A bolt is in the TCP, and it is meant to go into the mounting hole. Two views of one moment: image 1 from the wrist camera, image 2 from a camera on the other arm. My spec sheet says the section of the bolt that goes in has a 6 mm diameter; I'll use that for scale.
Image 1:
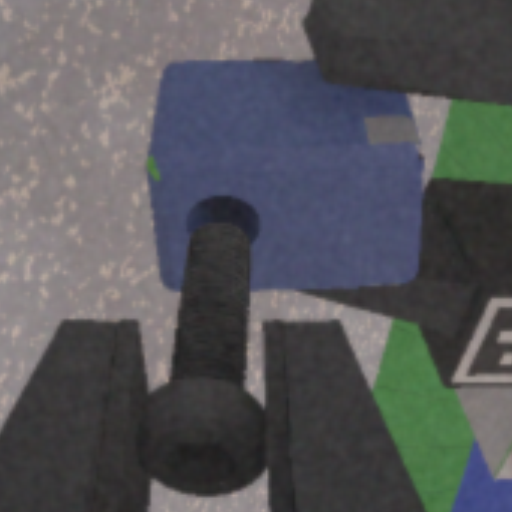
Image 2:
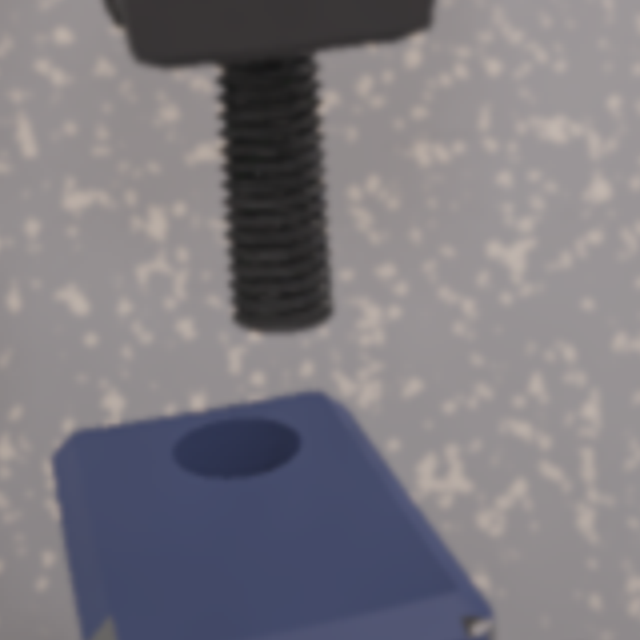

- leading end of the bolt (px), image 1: (219, 246)
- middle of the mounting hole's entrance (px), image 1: (223, 225)
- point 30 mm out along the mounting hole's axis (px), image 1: (218, 459)
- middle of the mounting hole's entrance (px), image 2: (236, 447)
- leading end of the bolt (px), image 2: (283, 317)
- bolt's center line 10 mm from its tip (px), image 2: (271, 144)
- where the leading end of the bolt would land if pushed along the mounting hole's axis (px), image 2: (295, 436)
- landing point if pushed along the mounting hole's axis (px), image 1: (221, 197)
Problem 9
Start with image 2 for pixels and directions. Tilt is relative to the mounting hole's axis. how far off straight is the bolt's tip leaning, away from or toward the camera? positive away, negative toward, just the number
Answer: -2°
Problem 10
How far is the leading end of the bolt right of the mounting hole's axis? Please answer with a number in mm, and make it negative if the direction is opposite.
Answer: +3.5
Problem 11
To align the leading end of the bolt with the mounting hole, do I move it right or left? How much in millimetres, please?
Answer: 3.5 mm left
